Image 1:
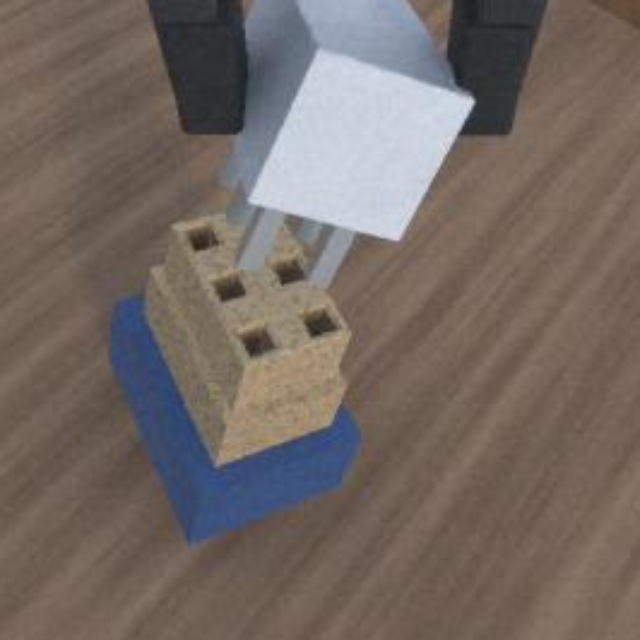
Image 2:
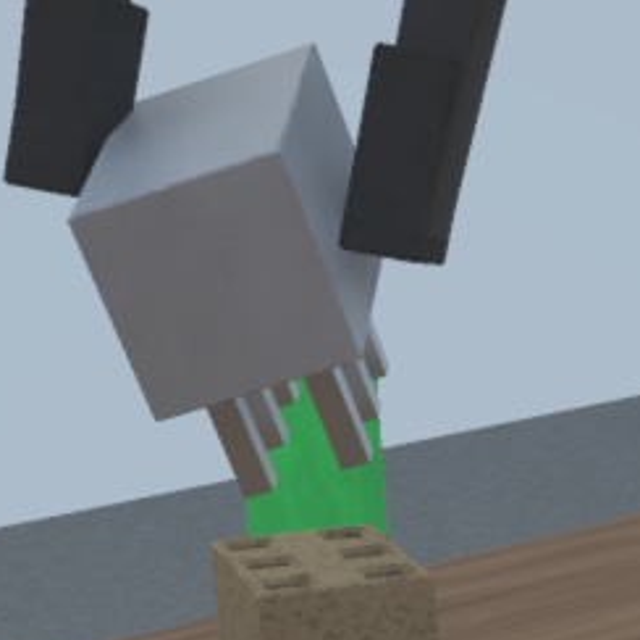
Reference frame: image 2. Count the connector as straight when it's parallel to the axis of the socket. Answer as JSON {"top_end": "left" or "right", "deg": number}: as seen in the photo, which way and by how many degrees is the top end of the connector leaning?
{"top_end": "left", "deg": 17}

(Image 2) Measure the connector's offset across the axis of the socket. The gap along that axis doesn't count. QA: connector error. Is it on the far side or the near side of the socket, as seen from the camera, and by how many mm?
Far side, 1.3 mm

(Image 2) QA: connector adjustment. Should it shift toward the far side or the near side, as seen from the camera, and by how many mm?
Near side, 1.3 mm

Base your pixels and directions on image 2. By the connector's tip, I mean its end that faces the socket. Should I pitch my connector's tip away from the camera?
No.

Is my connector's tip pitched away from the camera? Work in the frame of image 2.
Yes.

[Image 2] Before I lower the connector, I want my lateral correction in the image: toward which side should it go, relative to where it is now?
The left.

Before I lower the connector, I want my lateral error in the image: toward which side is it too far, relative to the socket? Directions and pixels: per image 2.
The right.

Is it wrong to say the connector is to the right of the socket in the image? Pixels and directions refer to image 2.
No

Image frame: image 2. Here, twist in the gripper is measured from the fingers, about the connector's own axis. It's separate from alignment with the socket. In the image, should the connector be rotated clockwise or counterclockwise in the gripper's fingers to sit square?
clockwise

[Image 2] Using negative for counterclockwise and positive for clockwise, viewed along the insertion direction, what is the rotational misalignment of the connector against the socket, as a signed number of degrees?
+21°

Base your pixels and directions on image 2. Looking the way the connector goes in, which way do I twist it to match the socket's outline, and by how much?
Counterclockwise, 21°
